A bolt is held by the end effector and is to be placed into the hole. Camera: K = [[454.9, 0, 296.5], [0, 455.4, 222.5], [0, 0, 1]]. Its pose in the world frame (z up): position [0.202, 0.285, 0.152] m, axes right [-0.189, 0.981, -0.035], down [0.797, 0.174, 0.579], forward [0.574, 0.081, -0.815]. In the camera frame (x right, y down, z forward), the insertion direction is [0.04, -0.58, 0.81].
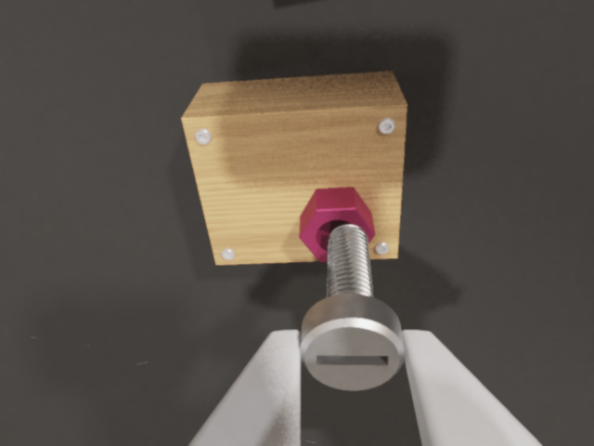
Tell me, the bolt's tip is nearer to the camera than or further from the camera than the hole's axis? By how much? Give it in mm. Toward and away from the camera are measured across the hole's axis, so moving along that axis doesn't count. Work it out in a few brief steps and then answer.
Leading end at (348, 239), hole at (337, 237)
Gap along the axis ≈ 0.5 mm
Pushed straight in, it lands at (347, 238)
Its miss has a component of 2.6 px further from the camera
Scale that way ≈ 2.65 px/mm
Offset = 2.6 / 2.65 = 1.0 mm
Answer: further, 1.0 mm
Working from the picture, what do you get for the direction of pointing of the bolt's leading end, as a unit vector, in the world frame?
[0.03, 0.05, -1.00]
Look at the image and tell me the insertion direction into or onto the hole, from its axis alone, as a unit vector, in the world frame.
[0.00, 0.00, -1.00]
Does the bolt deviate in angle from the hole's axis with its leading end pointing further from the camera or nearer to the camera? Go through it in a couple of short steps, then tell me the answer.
If it were straight, the bolt would be seen about 38° from end-on
It's seen about 35° from end-on
Its tail end leans 38 - 35 = 3° nearer to the camera, so its leading end points further from the camera
Answer: further
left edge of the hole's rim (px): (316, 238)
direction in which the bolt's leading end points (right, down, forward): [0.08, -0.54, 0.84]
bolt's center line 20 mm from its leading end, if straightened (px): (352, 286)
